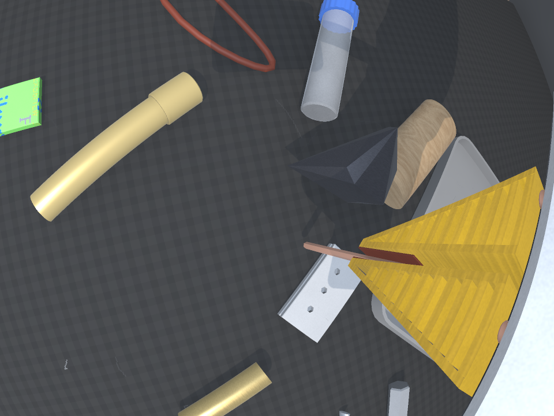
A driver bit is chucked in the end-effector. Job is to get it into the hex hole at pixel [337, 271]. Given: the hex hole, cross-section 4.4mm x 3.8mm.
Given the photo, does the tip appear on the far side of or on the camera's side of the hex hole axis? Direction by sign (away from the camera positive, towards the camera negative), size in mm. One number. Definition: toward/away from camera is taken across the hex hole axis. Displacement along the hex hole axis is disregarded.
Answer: -23.6
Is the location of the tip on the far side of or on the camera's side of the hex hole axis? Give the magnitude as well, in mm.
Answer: camera's side, 23.6 mm
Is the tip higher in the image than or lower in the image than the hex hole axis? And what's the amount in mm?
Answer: higher, 12.9 mm
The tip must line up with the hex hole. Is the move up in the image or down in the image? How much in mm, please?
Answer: down, 12.9 mm
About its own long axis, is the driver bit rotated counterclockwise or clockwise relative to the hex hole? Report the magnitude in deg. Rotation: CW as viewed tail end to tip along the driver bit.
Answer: Hard to tell from this view: somewhere between 5° clockwise and 37° counterclockwise. A closer look or another angle would help.
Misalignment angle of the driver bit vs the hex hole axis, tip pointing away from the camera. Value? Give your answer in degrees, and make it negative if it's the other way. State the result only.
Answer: -3
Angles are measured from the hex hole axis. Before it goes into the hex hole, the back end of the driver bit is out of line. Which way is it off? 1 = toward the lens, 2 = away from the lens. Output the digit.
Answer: 2
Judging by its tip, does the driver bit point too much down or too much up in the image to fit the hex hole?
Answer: up
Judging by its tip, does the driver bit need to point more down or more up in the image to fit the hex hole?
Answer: down
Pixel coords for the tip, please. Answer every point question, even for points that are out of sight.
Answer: (306, 245)
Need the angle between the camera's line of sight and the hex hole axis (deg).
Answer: 31°
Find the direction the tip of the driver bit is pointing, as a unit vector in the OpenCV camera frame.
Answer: [-0.38, -0.02, 0.93]
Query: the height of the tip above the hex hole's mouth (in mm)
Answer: 1.8 mm
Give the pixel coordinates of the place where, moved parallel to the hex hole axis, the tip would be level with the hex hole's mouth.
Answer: (304, 245)
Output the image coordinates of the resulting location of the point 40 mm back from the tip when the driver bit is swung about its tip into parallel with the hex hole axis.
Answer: (343, 247)
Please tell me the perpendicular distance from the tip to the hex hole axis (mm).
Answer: 26.9 mm
